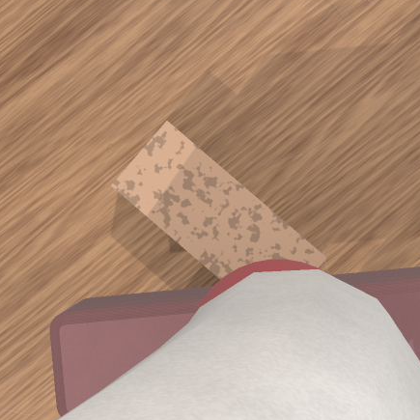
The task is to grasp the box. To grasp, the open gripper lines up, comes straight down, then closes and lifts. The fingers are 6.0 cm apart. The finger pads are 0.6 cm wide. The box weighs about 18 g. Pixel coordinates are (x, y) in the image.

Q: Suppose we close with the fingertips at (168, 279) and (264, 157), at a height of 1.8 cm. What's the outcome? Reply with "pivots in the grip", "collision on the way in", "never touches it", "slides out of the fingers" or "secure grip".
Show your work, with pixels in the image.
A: Way in: clear.
The fingers overlap it by 0.9 cm from their tips.
Width at the pads: 3.2 cm
Once gripped, the pads press on it head-on.
Weight: about 18 g
Center of mass: (219, 221), 0.2 cm horizontally from the middle of where it's gripped
The pads can hold that.
Answer: secure grip
